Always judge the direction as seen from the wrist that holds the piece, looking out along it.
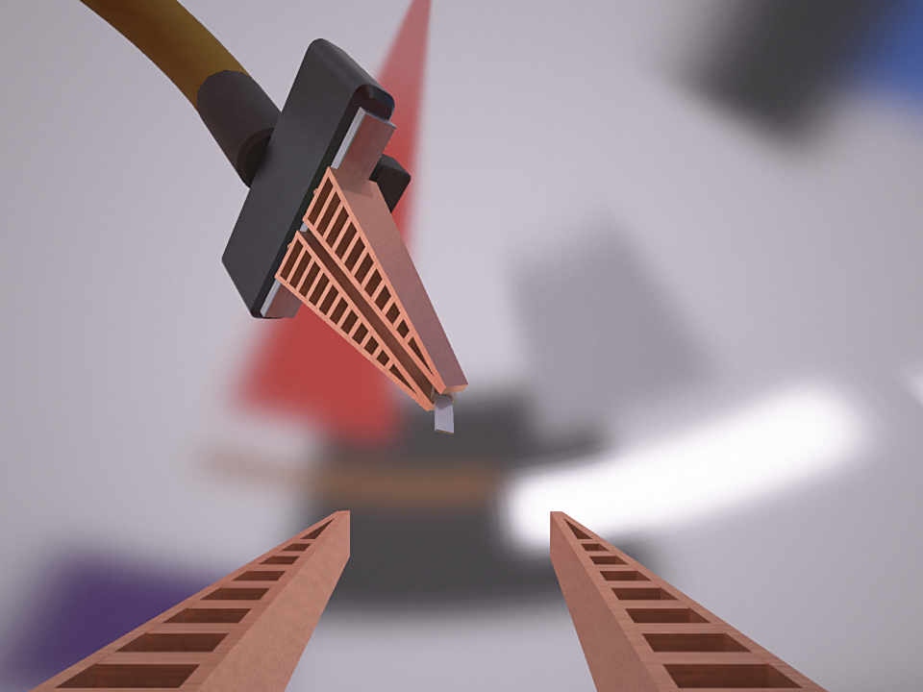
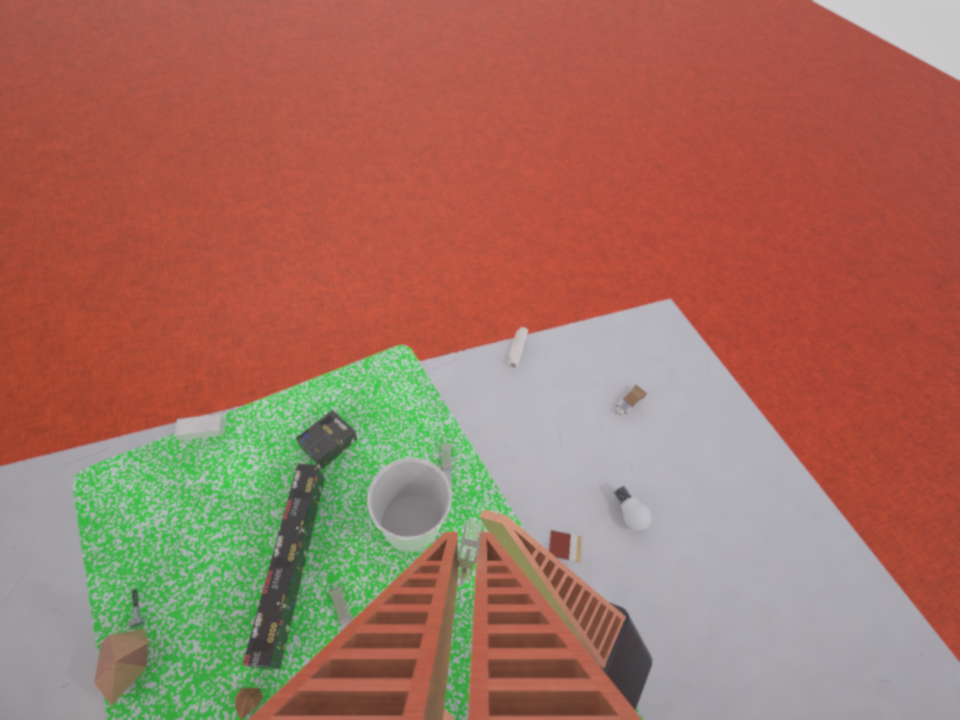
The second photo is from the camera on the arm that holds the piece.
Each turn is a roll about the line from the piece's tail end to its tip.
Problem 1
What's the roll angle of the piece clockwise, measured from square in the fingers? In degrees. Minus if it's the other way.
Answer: 11
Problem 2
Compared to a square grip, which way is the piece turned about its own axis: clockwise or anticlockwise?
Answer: Clockwise
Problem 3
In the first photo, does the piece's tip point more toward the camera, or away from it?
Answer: Toward
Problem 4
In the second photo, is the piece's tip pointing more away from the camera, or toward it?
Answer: Away
